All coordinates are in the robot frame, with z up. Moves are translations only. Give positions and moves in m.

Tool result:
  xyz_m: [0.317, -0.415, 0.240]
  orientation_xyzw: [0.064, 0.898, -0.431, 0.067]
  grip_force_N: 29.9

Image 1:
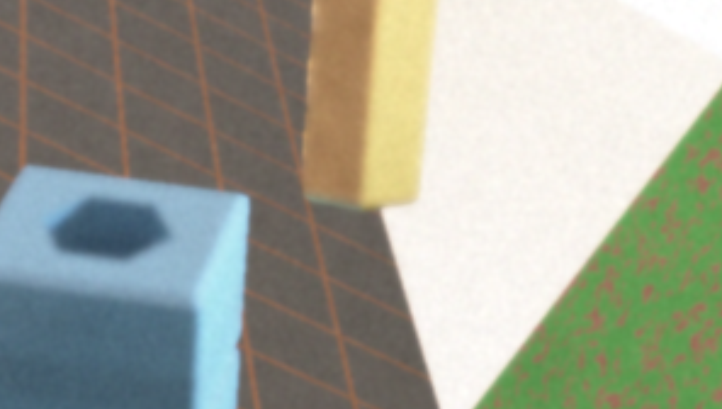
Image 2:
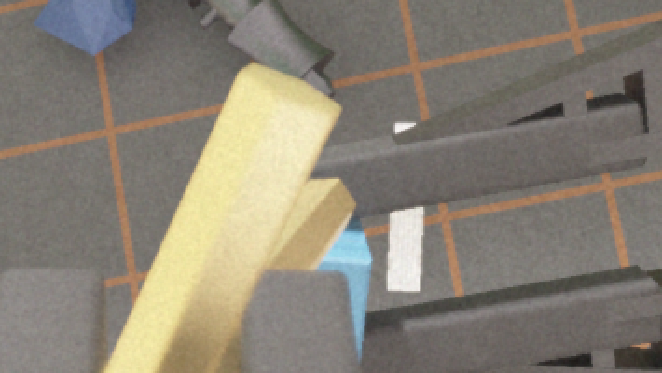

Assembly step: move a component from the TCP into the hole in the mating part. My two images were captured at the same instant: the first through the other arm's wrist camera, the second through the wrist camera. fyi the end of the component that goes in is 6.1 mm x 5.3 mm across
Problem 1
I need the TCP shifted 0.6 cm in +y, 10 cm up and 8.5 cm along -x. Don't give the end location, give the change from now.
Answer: [-0.085, 0.006, 0.100]
